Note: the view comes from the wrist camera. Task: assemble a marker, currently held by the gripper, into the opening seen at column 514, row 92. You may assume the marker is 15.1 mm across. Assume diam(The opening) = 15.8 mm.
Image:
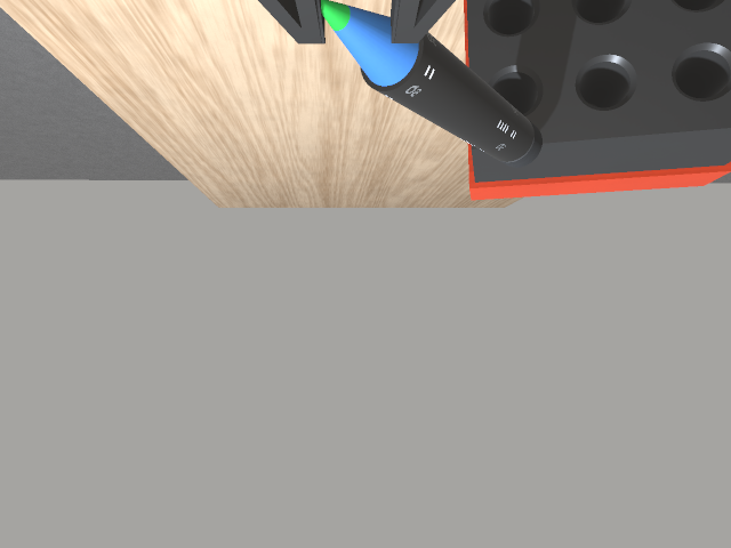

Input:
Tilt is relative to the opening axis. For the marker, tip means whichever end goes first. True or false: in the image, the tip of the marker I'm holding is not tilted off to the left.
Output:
True

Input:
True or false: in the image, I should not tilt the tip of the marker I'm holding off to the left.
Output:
False

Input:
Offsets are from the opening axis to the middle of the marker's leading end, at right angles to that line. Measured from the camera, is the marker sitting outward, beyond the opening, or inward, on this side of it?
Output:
Inward

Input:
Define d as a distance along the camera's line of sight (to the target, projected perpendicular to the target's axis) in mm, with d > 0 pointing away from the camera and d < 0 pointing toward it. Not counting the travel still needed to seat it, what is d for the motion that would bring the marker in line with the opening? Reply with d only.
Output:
19.4

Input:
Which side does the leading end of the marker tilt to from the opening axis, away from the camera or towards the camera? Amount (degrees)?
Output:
away, 5°

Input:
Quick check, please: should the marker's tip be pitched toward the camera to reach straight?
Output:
Yes
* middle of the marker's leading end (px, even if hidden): (520, 145)
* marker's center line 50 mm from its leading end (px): (456, 99)
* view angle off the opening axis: 22°
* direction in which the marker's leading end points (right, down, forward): [0.56, 0.02, 0.83]
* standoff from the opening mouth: 4.2 mm
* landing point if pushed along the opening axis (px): (519, 149)
